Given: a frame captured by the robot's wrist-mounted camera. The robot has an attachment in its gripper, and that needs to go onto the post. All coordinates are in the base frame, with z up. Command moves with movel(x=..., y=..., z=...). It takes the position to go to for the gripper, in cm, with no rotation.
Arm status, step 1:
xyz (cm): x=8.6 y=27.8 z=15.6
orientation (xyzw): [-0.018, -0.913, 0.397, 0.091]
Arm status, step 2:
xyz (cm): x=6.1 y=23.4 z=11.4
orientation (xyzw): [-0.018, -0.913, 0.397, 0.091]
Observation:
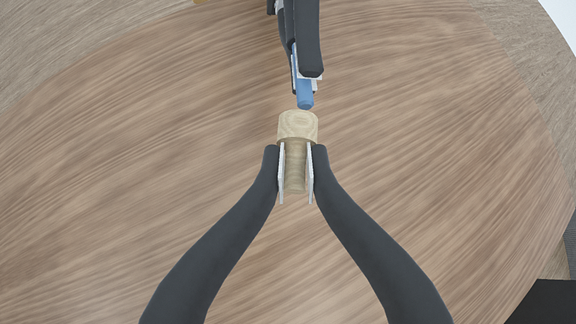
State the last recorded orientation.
[-0.018, -0.913, 0.397, 0.091]
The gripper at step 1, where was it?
x=8.6 y=27.8 z=15.6
